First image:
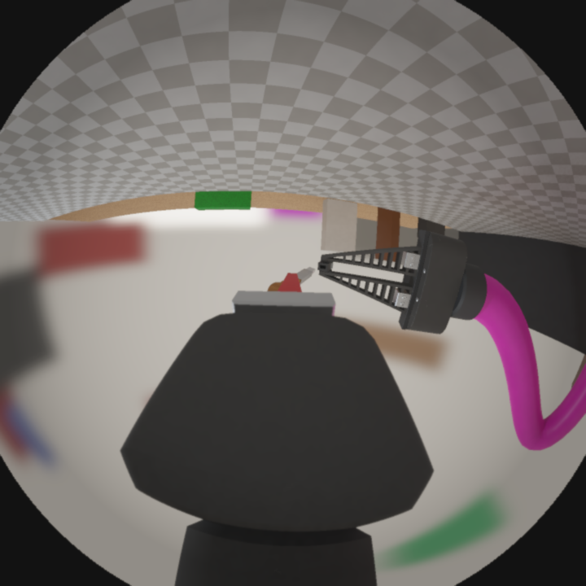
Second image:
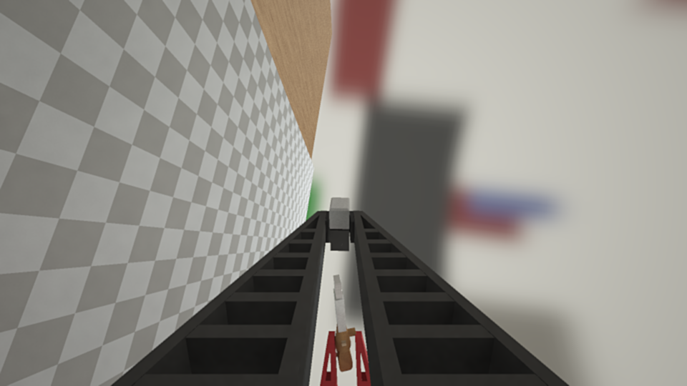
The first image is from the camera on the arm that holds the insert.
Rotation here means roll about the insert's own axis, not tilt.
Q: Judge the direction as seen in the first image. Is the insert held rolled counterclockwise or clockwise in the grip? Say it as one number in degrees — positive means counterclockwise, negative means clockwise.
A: -12
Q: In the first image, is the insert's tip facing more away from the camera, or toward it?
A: away
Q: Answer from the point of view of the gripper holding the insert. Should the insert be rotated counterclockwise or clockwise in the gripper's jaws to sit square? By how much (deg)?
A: counterclockwise, 12 degrees
